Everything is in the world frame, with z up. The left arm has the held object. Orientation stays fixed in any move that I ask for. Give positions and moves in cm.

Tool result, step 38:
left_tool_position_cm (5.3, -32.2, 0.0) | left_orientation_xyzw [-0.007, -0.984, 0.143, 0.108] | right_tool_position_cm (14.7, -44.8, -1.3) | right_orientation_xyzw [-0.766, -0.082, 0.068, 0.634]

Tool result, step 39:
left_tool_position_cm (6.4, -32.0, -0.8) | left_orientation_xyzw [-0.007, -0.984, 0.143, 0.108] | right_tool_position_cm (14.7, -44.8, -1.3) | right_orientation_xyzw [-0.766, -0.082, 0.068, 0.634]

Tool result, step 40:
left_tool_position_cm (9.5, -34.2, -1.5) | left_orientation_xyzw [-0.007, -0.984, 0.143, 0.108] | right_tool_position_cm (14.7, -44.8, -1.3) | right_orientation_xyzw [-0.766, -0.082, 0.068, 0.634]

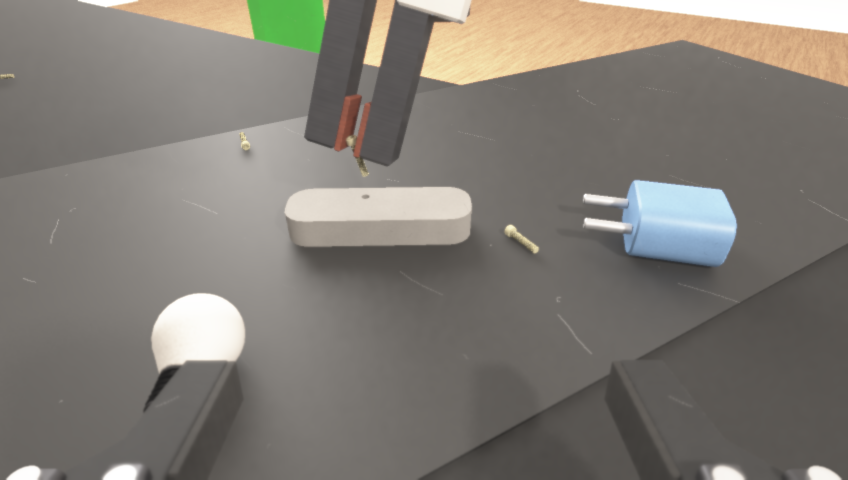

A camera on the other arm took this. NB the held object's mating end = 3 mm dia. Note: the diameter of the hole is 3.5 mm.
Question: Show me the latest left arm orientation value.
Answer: [-0.007, -0.984, 0.143, 0.108]

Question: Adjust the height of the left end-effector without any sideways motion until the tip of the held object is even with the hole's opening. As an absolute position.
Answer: (9.5, -34.2, -2.6)
